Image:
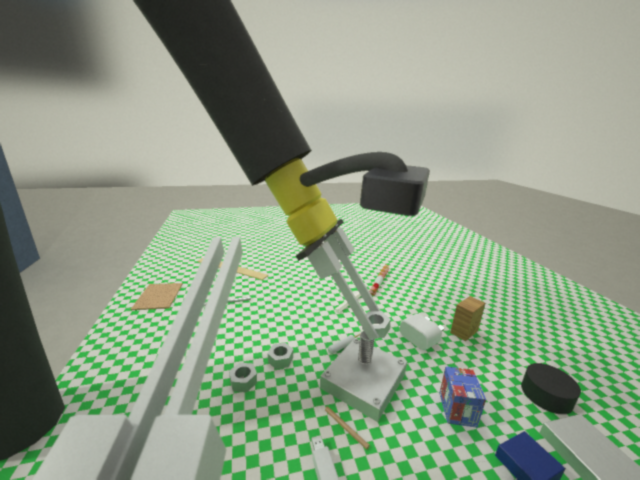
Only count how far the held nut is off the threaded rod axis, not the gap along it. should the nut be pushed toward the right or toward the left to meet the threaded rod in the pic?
toward the left

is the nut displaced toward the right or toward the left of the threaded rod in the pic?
toward the right

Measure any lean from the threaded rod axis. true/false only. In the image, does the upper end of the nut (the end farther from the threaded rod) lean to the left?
true

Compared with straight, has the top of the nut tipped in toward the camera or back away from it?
It has tipped 6.9 degrees in toward the camera.

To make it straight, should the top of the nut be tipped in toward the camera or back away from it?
It should be tipped 6.9 degrees back away from the camera.

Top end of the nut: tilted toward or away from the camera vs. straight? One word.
toward

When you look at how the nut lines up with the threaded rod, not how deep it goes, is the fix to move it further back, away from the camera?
No

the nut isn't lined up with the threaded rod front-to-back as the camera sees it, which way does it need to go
forward, toward the camera

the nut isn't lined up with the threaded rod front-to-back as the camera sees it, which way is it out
back, away from the camera
